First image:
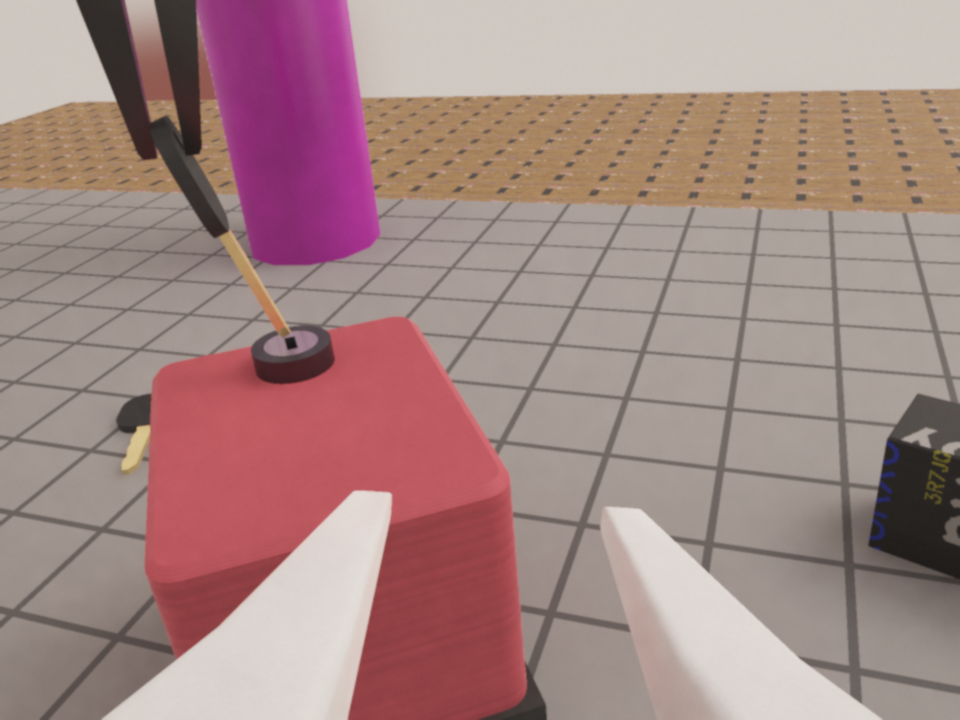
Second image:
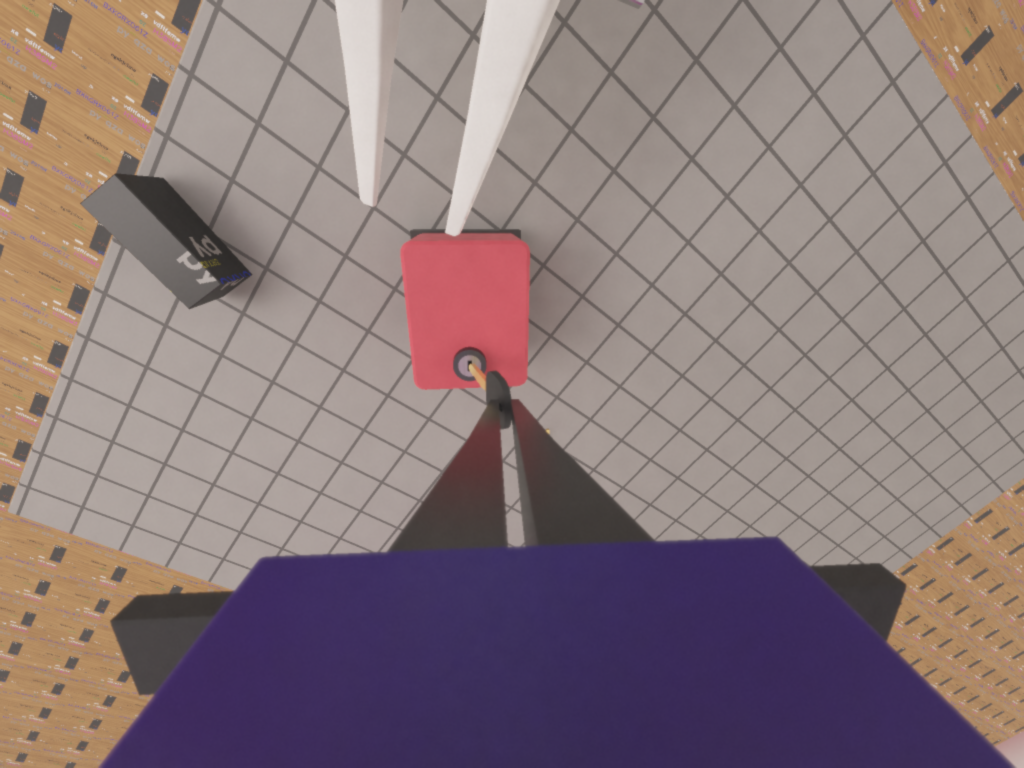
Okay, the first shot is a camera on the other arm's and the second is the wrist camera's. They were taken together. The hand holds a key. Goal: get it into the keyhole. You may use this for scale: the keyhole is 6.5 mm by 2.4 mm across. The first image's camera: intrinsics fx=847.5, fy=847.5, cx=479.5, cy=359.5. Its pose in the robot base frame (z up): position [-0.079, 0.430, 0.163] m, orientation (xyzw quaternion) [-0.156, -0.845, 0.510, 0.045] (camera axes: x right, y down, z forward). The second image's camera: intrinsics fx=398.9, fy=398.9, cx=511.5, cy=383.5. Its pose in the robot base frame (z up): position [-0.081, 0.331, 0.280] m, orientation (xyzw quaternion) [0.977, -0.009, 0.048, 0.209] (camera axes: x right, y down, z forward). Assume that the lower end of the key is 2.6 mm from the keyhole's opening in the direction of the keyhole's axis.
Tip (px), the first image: [286, 334]
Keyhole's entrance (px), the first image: [291, 343]
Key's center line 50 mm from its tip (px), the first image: [163, 131]
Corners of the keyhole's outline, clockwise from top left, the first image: [284, 338], [294, 336], [298, 348], [287, 350]
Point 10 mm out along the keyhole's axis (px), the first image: [282, 303]
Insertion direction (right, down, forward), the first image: [0.08, 0.88, 0.48]
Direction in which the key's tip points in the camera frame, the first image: [0.37, 0.78, 0.50]
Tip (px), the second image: [471, 367]
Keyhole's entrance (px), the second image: [469, 366]
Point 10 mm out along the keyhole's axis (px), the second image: [469, 373]
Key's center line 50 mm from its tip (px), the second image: [506, 409]
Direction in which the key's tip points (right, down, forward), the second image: [-0.39, -0.40, 0.83]
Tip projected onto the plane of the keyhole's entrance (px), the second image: [471, 365]
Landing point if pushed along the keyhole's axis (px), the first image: [288, 344]
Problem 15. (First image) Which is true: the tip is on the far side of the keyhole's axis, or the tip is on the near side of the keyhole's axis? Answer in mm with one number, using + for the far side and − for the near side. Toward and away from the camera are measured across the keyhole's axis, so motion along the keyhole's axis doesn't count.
-0.4
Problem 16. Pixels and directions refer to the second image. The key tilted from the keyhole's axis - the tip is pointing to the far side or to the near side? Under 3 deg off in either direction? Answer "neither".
neither
